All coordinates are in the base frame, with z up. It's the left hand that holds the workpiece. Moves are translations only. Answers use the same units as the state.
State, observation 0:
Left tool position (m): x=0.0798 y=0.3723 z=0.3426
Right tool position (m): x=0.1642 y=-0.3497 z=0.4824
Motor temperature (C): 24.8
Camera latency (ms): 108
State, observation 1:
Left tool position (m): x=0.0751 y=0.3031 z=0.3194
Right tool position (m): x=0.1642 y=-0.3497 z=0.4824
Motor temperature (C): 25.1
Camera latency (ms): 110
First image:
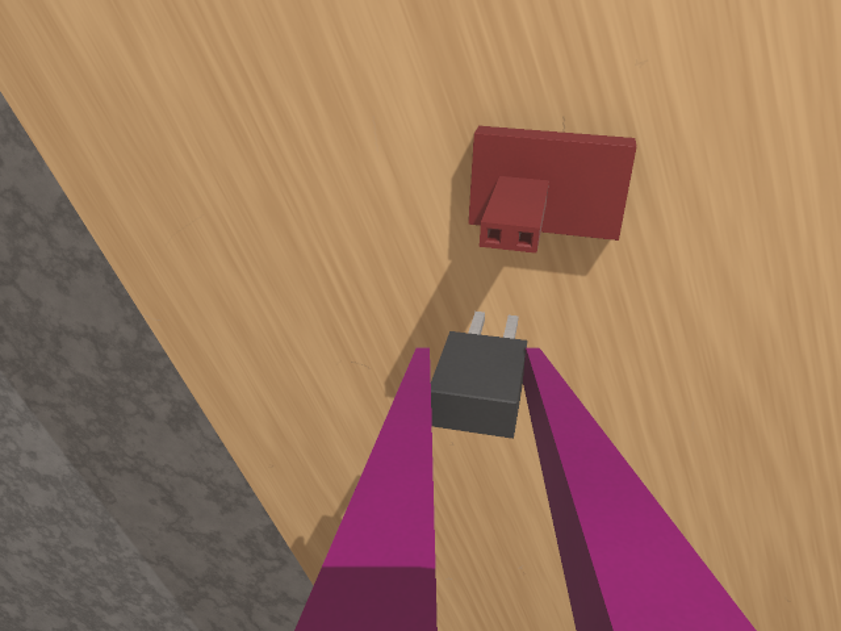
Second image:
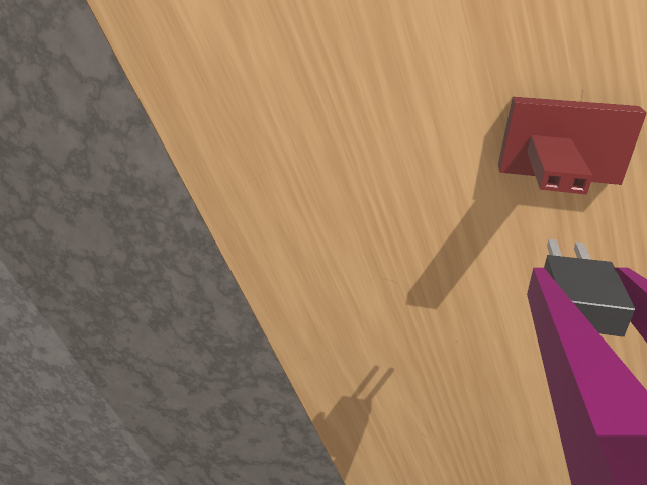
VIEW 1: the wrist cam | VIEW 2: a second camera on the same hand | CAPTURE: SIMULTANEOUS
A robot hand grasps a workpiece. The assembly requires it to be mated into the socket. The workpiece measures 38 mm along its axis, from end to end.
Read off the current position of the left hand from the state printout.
x=0.0751 y=0.3031 z=0.3194
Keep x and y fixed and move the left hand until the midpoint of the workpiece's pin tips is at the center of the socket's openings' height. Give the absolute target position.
x=0.0751 y=0.3031 z=0.3019
